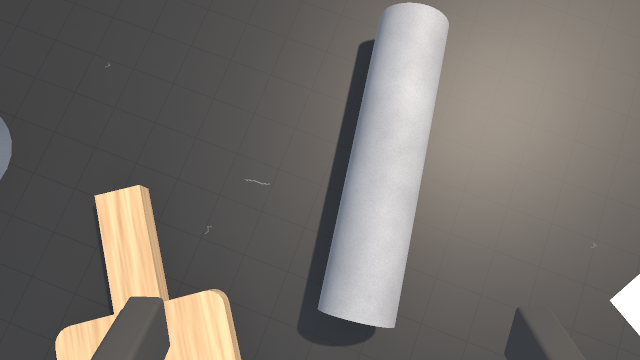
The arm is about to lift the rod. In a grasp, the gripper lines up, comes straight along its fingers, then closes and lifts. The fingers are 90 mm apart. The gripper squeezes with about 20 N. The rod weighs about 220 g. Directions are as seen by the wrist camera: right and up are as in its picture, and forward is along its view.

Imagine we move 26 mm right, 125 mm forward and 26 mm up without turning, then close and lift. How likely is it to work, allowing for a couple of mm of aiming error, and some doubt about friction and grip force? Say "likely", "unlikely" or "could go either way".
likely

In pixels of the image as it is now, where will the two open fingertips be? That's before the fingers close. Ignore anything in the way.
[293, 200] and [456, 205]
